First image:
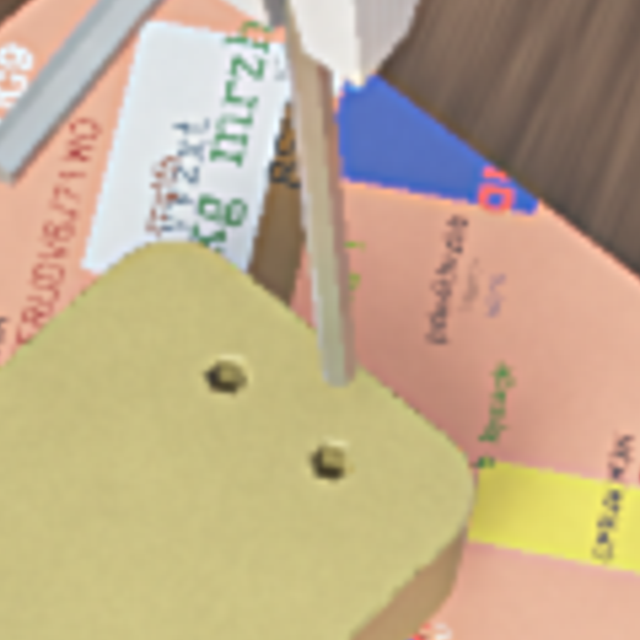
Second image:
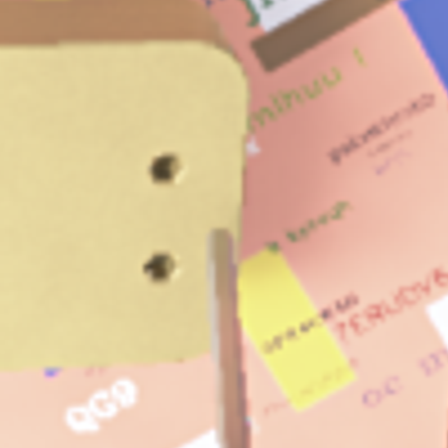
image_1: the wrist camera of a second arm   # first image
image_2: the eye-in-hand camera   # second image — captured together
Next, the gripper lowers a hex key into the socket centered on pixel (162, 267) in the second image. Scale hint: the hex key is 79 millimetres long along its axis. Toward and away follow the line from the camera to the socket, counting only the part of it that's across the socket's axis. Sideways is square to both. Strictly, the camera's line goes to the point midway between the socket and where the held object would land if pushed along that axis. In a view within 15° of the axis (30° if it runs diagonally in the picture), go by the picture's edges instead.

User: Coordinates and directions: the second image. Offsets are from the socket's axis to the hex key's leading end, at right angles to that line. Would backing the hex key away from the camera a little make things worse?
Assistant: No
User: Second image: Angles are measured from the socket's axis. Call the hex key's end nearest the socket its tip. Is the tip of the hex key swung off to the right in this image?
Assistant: Yes.
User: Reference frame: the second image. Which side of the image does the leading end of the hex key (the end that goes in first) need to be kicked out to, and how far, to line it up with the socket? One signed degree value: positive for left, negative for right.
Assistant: 9°
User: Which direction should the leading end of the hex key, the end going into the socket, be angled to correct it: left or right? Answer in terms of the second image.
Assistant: left
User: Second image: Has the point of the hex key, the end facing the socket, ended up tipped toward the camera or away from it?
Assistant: Away from it
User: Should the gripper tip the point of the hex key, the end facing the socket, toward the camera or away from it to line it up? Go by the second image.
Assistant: Toward the camera
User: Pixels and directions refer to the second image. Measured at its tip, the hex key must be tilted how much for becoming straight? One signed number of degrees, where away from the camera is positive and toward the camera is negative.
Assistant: -4°
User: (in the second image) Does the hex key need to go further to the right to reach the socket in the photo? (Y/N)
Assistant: N
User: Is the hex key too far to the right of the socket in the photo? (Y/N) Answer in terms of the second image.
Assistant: Y
